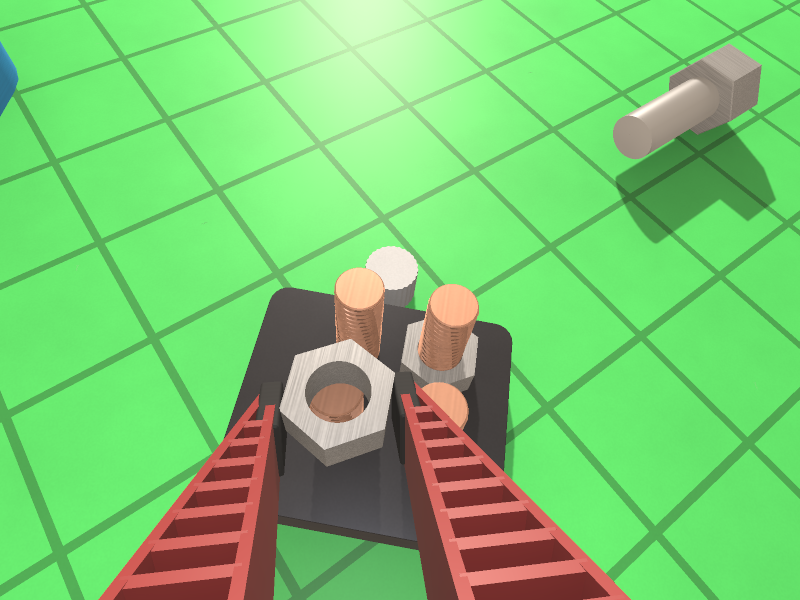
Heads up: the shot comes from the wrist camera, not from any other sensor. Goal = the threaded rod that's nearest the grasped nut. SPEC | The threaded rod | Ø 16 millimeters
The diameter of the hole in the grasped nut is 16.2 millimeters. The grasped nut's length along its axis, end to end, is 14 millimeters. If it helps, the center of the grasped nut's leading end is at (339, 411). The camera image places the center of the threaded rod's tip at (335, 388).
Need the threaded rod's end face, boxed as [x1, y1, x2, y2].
[309, 364, 361, 414]
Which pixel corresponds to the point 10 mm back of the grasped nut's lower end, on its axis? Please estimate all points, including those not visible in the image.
(338, 396)
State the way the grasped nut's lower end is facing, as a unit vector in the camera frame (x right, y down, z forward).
[-0.07, 0.55, 0.83]
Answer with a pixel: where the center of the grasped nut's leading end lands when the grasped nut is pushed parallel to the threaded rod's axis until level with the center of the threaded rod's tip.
(339, 414)
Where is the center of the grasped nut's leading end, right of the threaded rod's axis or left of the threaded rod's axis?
right
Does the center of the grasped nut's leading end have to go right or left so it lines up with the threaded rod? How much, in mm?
left, 0.7 mm
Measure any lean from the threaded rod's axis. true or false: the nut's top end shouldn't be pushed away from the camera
true
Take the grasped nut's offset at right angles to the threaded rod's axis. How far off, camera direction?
7.3 mm too close to the camera.
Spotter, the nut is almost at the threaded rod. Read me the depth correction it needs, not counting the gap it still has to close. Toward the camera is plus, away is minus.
-7.3 mm
